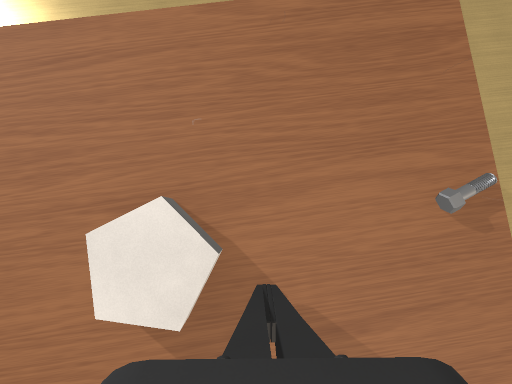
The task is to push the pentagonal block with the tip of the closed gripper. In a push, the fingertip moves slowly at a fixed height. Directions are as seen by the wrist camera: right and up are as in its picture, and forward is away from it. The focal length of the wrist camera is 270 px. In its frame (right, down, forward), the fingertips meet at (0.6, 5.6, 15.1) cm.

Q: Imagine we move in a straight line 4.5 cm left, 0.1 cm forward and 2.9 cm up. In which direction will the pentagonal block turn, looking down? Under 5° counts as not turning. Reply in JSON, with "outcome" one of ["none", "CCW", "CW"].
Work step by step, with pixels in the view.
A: The push goes from (266, 292) to (186, 241).
In the view, it goes mostly left.
The center of mass is at (155, 262).
The push's line passes above the center of mass.
Pushing left, above the center of mass, turns it counterclockwise.
Answer: {"outcome": "CCW"}

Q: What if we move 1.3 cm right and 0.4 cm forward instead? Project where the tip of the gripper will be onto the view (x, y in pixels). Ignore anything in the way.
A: (288, 289)

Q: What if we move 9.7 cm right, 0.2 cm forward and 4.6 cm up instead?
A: (438, 209)
